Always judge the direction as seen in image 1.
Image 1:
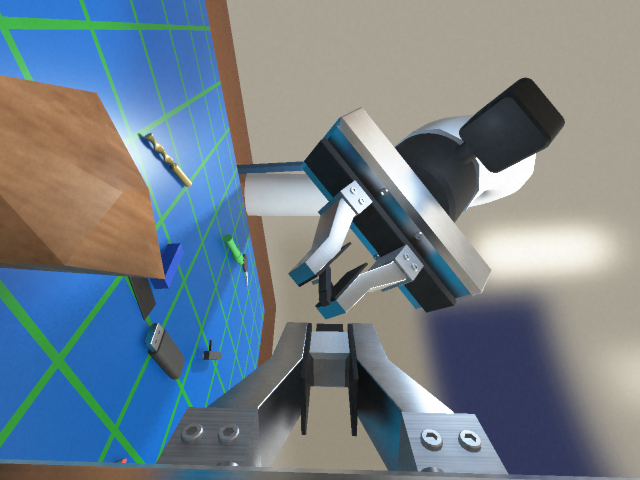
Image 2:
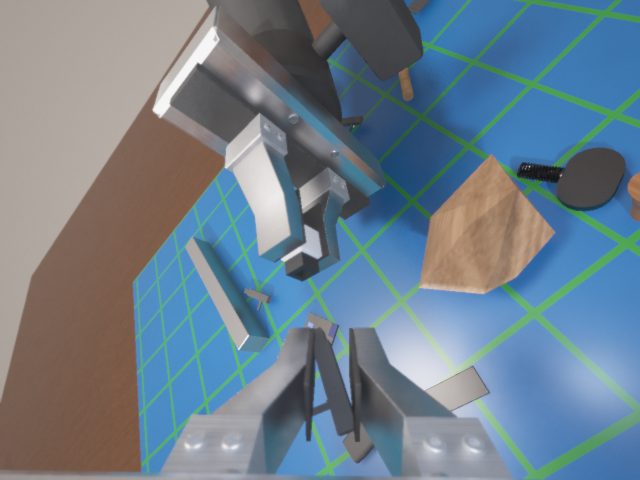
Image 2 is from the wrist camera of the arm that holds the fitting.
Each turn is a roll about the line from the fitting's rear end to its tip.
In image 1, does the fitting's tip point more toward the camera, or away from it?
toward
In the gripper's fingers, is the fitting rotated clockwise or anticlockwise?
clockwise
